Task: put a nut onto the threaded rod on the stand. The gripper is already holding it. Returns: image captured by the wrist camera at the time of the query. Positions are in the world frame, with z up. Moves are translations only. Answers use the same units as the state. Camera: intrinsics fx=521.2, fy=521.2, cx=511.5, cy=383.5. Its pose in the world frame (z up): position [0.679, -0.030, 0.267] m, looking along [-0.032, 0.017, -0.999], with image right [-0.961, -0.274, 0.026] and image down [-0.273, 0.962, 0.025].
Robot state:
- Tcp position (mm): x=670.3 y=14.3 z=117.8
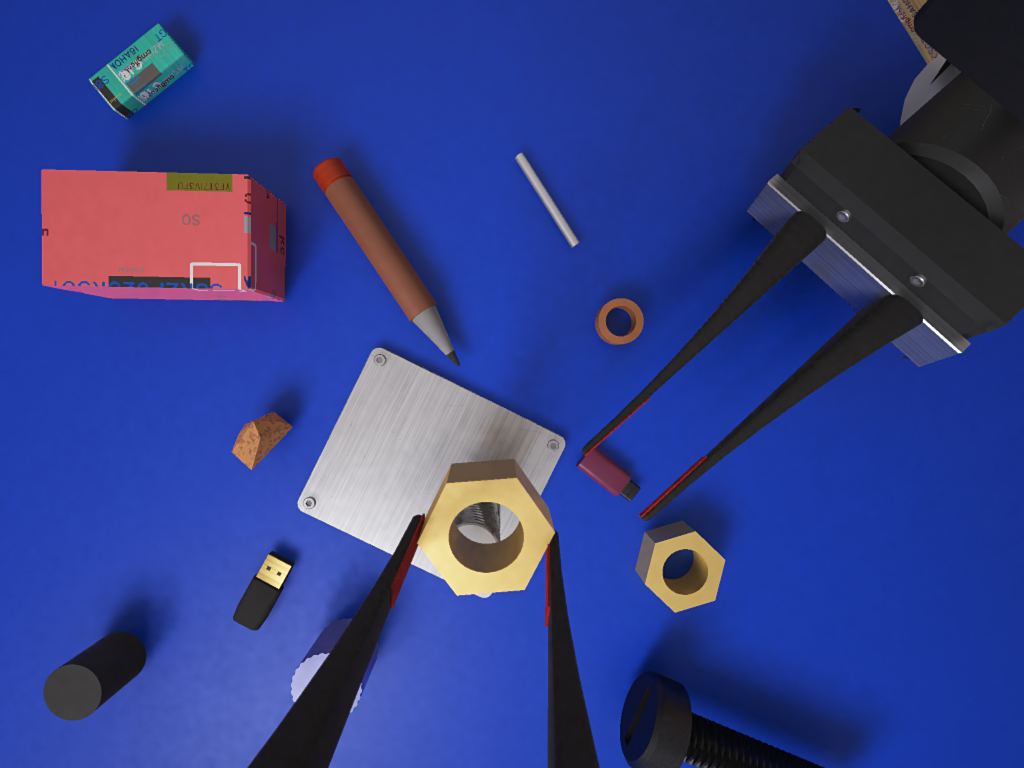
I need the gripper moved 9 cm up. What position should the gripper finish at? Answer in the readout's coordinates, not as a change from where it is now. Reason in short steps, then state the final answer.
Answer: Now at x=670.3 y=14.3 z=117.8
Move by x=0.0 y=0.0 z=90.0
x: 670.3 + 0.0 = 670.3
y: 14.3 + 0.0 = 14.3
z: 117.8 + 90.0 = 207.8
Answer: x=670.3 y=14.3 z=207.8

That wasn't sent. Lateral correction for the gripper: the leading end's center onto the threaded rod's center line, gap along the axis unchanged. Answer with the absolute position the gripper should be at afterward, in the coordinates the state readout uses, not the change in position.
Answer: x=671.3 y=31.6 z=117.8
